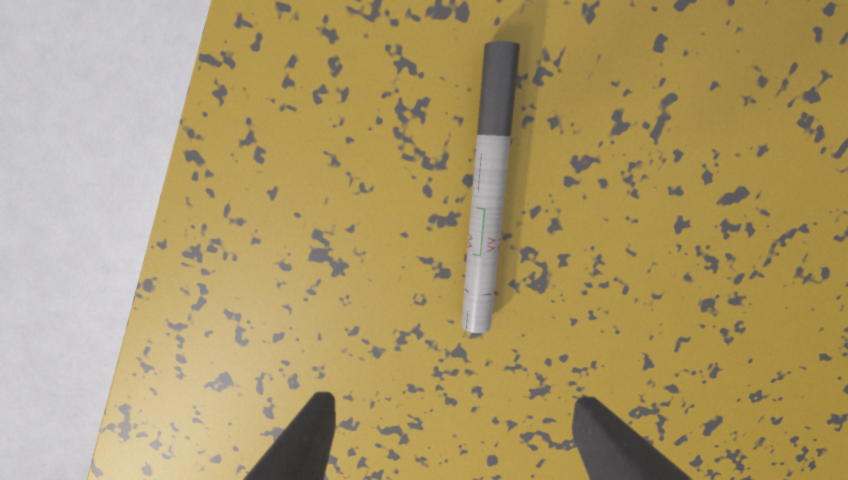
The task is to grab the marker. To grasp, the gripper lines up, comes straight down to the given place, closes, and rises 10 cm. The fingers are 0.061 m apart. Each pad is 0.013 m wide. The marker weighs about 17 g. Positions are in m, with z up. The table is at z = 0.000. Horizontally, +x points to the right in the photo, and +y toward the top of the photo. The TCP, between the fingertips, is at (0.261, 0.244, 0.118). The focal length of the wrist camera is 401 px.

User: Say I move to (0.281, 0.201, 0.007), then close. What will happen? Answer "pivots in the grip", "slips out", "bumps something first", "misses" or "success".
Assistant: misses
